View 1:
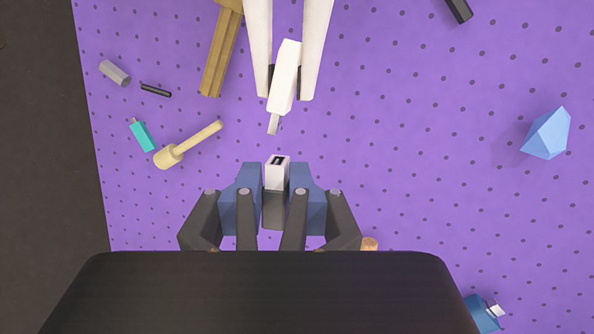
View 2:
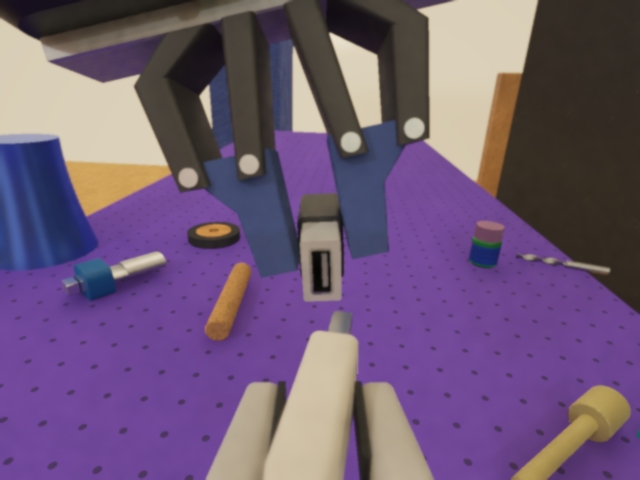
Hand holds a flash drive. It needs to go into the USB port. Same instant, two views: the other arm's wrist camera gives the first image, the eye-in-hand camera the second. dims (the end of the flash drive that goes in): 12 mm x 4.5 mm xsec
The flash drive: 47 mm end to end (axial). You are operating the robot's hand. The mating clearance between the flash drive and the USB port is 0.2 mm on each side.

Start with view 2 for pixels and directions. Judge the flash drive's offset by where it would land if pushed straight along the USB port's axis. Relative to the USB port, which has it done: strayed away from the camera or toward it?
away

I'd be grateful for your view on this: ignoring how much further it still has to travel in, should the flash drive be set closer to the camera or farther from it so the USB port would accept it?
closer

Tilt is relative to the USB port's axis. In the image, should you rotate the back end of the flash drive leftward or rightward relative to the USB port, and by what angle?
Rightward, 12°

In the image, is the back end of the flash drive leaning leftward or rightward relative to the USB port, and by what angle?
Leftward, 12°

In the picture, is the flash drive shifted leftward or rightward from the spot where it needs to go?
It's shifted rightward.

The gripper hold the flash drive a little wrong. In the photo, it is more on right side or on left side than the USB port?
Right side

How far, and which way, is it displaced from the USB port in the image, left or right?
4.5 mm right

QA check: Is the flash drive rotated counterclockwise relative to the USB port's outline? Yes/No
No

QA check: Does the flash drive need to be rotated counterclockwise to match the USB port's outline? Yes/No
Yes
